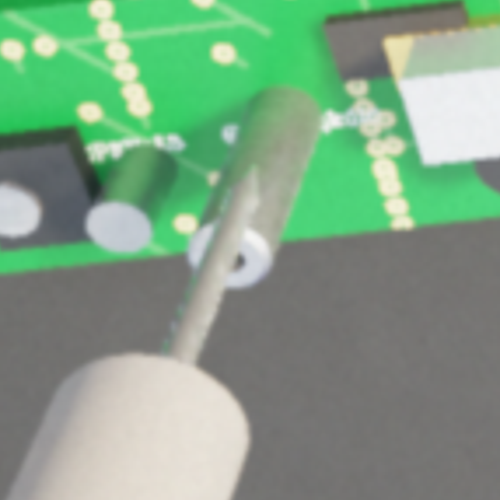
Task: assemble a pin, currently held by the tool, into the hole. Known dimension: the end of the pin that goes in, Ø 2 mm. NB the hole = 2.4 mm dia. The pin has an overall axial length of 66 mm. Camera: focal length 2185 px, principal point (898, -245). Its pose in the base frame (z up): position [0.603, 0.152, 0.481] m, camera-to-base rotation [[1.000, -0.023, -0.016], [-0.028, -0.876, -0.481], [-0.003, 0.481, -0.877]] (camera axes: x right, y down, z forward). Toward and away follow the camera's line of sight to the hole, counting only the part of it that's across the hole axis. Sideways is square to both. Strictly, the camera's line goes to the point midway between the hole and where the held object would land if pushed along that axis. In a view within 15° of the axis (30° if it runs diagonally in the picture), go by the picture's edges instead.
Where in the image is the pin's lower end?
(255, 166)
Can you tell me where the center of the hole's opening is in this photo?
(227, 259)
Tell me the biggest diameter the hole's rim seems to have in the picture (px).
37 px
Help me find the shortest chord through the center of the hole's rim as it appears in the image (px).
27 px
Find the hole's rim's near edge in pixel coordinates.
(232, 247)
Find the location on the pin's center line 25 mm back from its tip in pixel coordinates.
(136, 460)
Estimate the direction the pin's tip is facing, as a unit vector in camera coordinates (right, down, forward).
[0.00, -0.48, 0.88]
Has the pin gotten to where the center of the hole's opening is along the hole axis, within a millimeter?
yes
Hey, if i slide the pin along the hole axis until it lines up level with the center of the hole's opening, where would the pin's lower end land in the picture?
(255, 165)
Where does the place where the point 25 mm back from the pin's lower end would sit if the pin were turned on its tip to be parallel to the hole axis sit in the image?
(136, 460)
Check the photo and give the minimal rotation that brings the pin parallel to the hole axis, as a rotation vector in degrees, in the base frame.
[0, 0, 0]
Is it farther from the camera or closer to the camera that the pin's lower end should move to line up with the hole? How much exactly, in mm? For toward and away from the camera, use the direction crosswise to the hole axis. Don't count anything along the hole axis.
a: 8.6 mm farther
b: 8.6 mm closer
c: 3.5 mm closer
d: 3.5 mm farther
a
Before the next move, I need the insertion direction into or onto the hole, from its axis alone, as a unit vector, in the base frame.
[0.00, 0.00, -1.00]
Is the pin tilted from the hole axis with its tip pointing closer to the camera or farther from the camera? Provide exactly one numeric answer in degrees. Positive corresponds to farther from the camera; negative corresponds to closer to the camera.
0
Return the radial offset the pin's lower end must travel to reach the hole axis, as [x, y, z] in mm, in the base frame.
[-3.2, -8.0, 0.0]
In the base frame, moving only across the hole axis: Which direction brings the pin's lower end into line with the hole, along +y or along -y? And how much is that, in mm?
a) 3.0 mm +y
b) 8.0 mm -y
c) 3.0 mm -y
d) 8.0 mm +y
b
